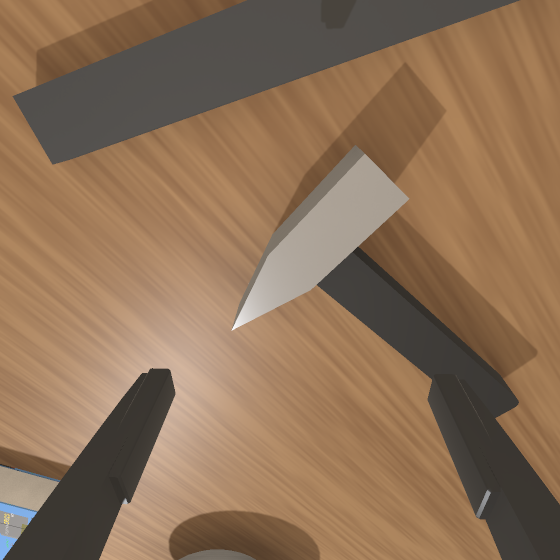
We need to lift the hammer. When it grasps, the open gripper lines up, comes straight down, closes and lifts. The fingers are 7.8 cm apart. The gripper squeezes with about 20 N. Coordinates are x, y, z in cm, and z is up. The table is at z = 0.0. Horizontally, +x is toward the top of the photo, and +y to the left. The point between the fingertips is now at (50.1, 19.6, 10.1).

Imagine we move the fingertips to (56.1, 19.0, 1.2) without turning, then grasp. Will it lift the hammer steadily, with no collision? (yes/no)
no
